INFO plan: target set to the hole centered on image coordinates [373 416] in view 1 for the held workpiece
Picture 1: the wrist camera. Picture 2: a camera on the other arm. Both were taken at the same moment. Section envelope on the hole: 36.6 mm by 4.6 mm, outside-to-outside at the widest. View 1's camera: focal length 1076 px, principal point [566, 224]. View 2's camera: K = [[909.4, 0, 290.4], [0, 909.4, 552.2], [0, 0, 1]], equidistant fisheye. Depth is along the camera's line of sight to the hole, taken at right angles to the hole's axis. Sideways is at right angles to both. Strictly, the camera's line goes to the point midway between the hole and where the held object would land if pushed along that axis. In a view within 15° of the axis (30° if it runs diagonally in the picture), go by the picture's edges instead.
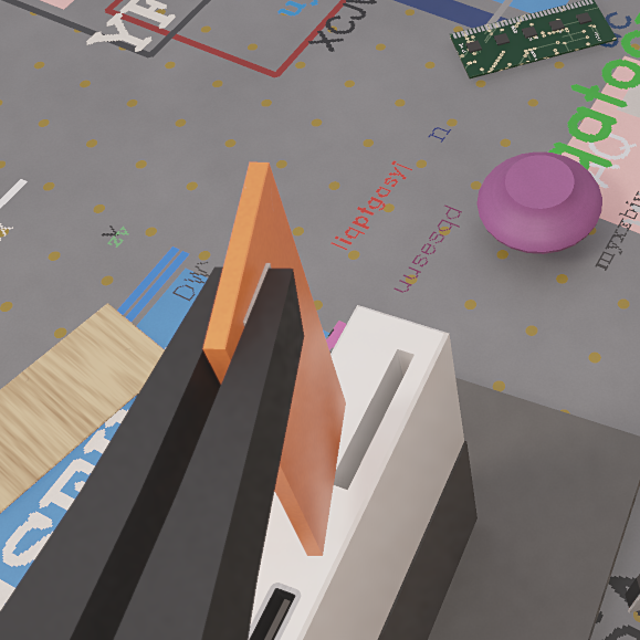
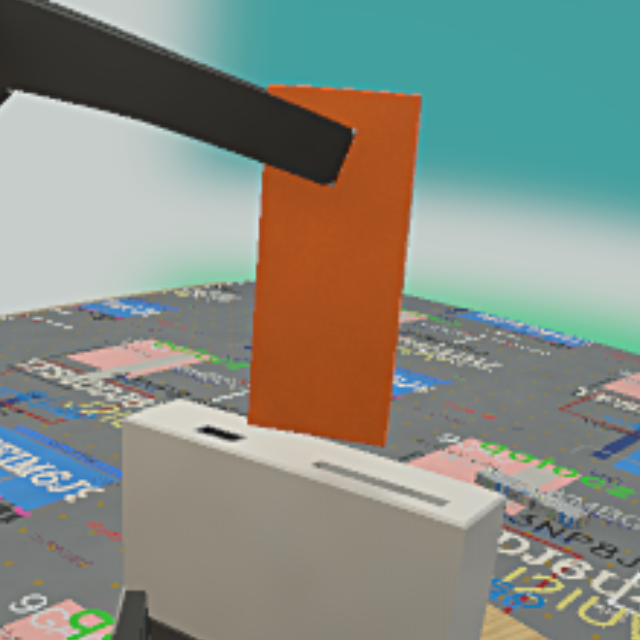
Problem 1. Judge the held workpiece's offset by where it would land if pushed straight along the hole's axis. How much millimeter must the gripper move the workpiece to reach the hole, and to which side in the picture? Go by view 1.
14 mm to the right

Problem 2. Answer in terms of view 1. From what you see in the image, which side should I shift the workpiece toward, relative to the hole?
The right

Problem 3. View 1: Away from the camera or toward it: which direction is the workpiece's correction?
Away from the camera.

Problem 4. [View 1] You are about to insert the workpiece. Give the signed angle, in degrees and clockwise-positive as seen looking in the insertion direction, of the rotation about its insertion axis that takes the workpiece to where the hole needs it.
+18°
